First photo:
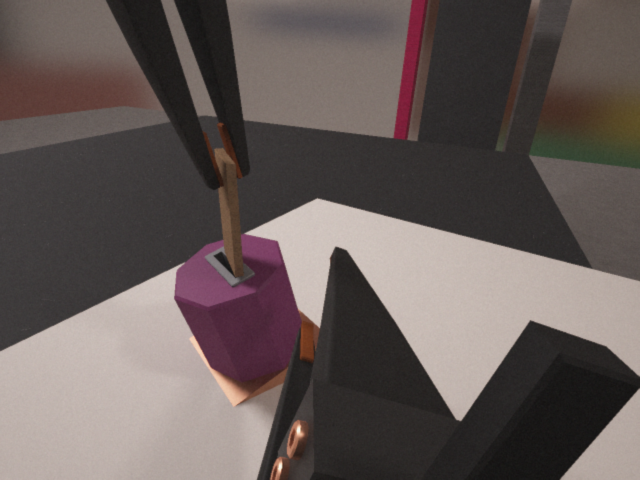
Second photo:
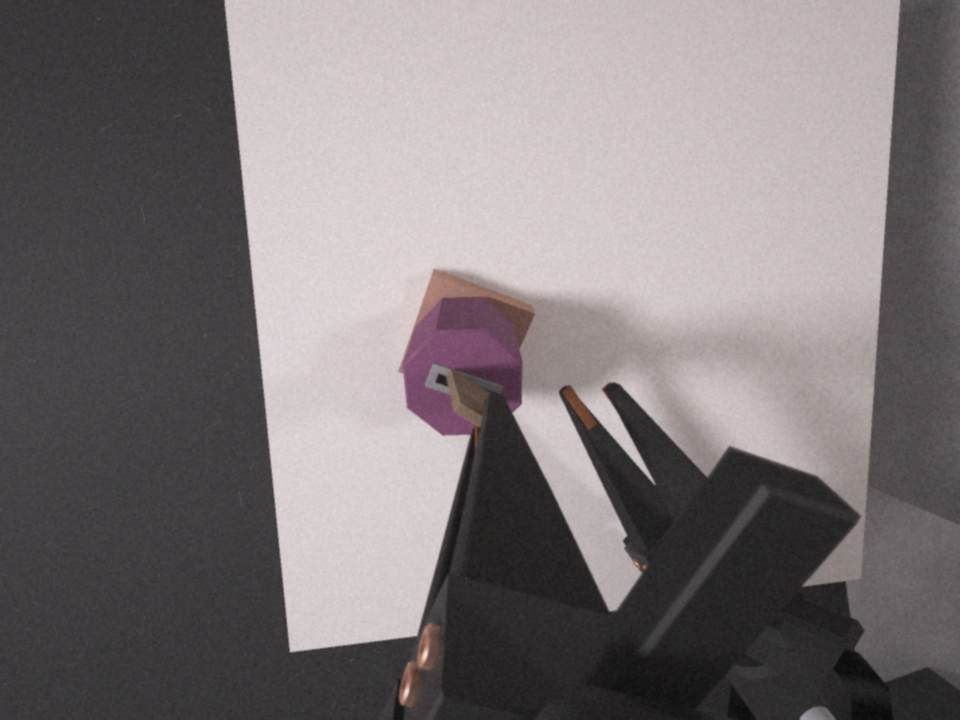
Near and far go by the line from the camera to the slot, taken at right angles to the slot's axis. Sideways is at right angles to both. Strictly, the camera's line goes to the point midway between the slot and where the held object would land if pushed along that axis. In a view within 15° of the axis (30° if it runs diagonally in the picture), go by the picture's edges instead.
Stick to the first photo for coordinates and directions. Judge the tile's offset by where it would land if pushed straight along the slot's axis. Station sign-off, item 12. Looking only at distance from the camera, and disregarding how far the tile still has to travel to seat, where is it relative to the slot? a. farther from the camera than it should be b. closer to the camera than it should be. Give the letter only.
b
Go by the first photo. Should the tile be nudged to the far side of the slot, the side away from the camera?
Yes
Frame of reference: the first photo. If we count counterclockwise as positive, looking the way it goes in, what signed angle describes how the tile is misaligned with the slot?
-13°
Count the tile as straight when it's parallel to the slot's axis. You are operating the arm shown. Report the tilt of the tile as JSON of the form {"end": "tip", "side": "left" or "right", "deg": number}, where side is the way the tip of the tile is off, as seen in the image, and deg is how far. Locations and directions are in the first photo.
{"end": "tip", "side": "left", "deg": 14}
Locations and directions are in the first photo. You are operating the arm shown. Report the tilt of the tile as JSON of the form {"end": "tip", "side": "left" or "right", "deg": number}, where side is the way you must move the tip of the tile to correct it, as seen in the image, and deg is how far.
{"end": "tip", "side": "right", "deg": 14}
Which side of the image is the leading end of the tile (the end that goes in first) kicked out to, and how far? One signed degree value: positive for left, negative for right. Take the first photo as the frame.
14°
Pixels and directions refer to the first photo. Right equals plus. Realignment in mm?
-2.5 mm
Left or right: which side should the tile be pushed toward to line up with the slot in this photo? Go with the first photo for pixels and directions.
left
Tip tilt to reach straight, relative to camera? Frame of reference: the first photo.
2° away from the camera.
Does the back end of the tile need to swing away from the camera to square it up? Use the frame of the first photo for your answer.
No
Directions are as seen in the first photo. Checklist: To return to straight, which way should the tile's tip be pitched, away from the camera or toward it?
The tip should be pitched 2° away from the camera.
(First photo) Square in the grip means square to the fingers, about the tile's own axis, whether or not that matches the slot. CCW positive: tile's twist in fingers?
-14°
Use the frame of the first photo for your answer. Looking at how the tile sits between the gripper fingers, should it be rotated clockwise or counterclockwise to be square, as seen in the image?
Counterclockwise
